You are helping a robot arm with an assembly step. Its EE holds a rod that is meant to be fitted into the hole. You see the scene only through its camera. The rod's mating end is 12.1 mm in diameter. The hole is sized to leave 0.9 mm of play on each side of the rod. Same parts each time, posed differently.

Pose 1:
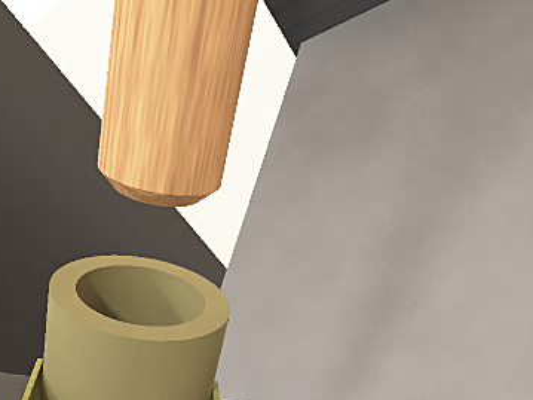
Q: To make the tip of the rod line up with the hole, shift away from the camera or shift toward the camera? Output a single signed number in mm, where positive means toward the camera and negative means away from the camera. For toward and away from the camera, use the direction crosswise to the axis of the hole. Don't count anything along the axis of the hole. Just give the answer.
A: 0.0

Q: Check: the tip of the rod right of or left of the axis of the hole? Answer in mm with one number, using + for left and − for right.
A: 0.0

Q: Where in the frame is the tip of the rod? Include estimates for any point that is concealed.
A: [157, 190]

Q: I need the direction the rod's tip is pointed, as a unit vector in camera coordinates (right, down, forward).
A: [-0.18, 0.84, 0.51]

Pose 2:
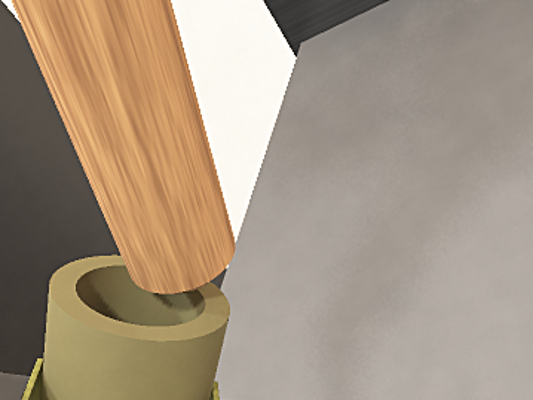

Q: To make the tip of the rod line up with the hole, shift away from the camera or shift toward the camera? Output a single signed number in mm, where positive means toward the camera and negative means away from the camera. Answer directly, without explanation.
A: 4.0

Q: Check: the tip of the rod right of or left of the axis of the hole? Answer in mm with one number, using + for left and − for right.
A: -4.2

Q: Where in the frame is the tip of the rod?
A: [185, 266]

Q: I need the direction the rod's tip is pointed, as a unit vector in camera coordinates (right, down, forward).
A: [0.25, 0.65, 0.72]

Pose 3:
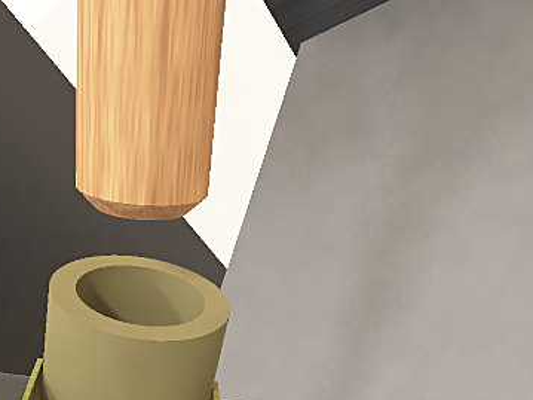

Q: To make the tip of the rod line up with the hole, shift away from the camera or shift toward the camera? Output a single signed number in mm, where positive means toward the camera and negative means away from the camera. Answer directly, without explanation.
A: -4.5

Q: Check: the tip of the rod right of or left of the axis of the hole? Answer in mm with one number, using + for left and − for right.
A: 1.2

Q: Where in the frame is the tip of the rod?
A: [141, 207]

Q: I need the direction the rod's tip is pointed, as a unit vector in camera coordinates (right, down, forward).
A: [-0.08, 0.89, 0.44]

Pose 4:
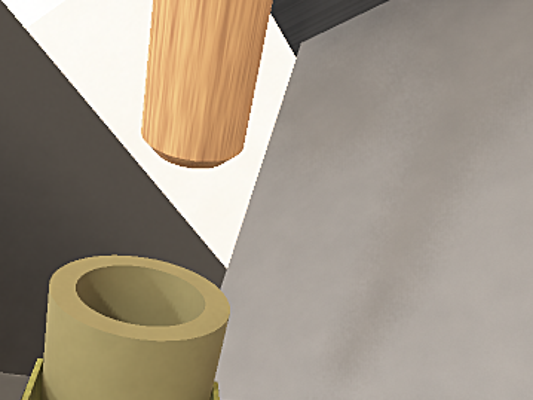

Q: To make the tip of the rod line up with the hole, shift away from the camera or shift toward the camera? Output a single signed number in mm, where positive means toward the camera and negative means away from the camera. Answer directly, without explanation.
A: 15.6

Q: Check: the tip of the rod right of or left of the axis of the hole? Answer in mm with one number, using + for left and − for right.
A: -2.9

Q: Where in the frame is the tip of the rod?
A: [190, 152]

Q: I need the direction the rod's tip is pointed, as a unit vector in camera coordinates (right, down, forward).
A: [-0.14, 0.75, 0.65]

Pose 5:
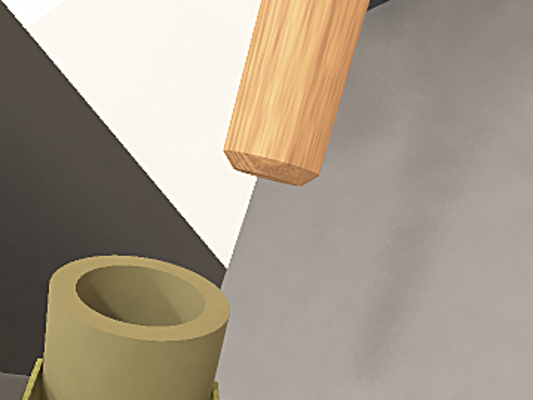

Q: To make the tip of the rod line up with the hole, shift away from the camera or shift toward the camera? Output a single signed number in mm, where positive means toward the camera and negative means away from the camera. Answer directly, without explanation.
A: 17.5

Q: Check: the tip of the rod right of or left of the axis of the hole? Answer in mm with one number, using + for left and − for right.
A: -11.4

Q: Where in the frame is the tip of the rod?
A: [267, 177]

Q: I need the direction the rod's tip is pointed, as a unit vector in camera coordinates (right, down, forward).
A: [-0.25, 0.94, 0.22]

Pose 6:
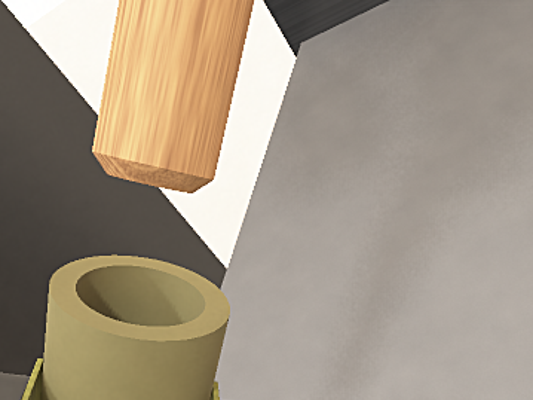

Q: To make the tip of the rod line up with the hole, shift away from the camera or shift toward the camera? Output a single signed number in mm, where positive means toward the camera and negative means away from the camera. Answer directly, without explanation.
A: 0.2

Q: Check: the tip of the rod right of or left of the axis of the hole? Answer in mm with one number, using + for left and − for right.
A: 0.8

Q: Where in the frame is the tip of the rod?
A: [150, 183]

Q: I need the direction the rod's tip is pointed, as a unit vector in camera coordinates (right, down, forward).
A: [-0.22, 0.94, 0.26]

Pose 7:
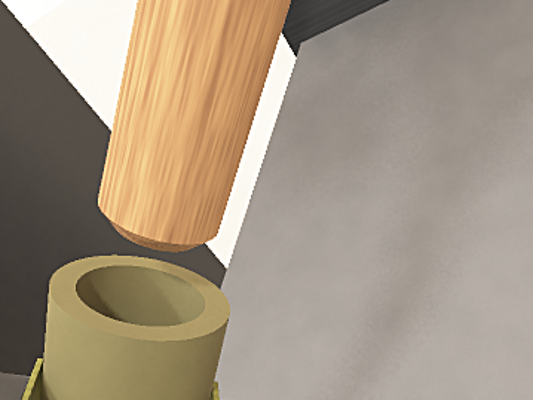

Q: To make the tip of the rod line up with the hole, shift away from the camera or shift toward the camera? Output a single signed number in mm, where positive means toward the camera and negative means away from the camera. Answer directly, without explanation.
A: -1.6

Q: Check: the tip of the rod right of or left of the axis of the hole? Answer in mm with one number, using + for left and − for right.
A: -0.4

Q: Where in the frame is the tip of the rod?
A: [155, 230]

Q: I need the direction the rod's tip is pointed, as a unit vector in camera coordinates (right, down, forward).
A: [-0.26, 0.79, 0.55]

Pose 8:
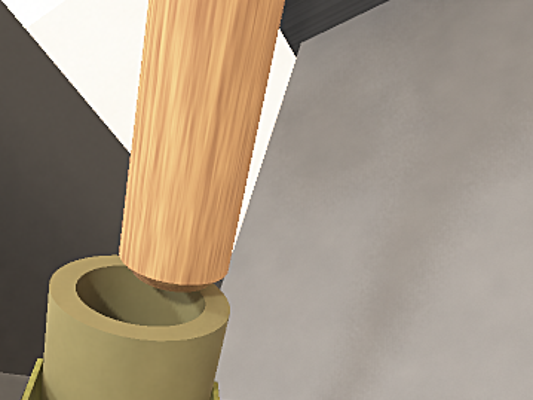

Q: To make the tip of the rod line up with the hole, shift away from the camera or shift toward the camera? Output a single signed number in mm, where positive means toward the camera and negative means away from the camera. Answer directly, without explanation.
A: 3.5

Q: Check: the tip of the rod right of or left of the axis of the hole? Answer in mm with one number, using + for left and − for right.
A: -2.9

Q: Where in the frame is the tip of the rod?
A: [171, 274]

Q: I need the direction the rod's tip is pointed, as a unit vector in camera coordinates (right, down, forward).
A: [-0.16, 0.84, 0.51]
